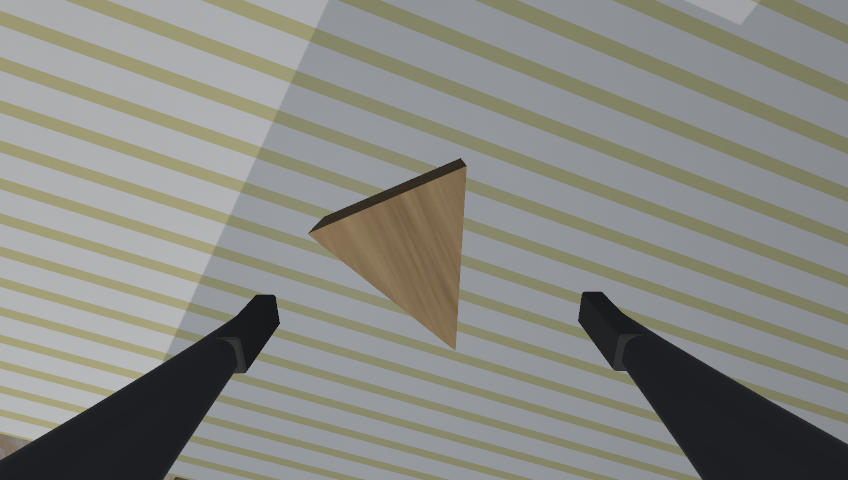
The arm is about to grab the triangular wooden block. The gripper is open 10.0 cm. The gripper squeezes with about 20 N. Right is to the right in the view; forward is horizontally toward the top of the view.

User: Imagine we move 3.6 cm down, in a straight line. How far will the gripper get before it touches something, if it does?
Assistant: About 2.6 cm
